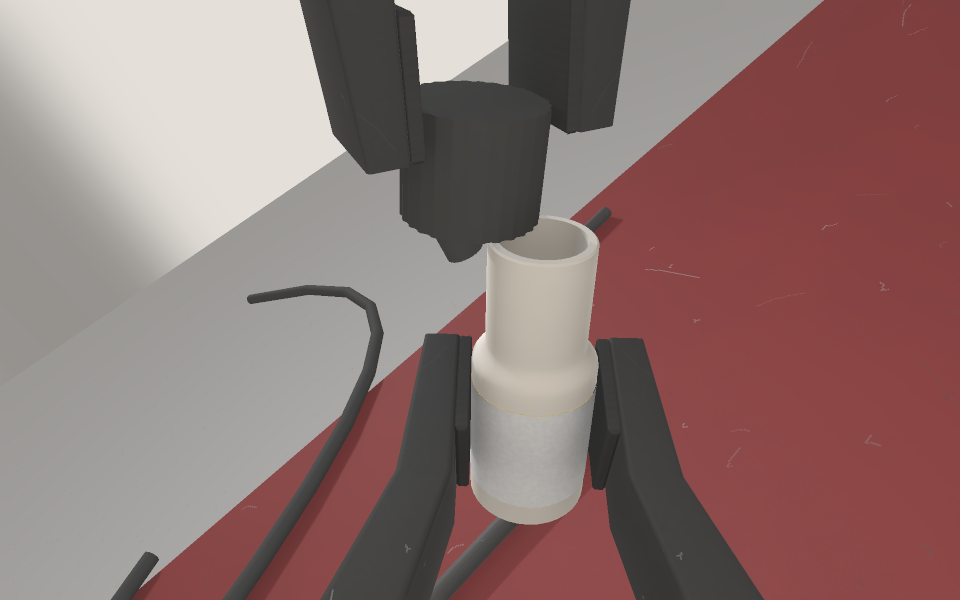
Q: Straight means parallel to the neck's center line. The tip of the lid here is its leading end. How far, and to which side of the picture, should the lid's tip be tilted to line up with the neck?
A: 3° to the right

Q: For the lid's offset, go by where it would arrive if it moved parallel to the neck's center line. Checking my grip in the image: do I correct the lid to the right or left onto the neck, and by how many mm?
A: Right, 10 mm

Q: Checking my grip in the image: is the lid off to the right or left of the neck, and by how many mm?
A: Left, 10 mm

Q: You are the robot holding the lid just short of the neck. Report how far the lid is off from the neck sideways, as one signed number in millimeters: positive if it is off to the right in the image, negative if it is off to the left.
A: -10 mm

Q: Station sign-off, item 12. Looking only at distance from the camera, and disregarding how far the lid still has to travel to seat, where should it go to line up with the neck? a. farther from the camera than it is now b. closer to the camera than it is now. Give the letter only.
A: b
